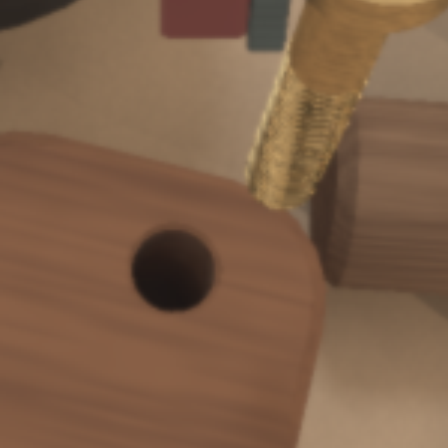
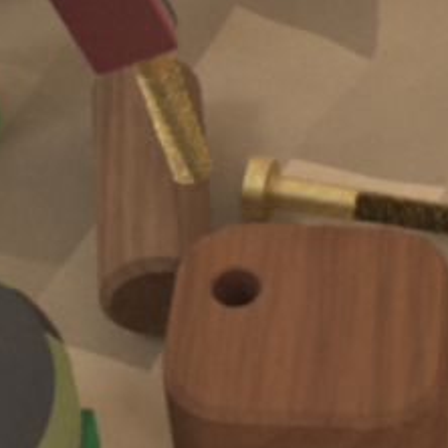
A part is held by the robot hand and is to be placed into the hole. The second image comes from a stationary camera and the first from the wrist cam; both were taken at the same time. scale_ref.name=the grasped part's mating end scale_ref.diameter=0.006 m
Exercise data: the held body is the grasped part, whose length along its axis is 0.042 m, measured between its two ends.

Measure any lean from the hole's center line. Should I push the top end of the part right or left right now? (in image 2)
Right

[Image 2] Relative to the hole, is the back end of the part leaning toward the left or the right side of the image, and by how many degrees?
Toward the left side, 8.7 degrees

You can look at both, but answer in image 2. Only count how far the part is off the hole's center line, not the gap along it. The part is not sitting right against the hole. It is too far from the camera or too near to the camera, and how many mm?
Too far from the camera, by 6.5 mm.

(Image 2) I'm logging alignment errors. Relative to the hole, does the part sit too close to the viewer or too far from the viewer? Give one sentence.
It sits too far from the viewer.

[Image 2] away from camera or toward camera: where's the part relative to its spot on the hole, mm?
away from camera, 6.5 mm

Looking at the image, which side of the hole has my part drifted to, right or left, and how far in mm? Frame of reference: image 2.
Left, 4.5 mm

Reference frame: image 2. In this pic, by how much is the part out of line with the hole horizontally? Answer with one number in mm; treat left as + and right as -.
+4.5 mm
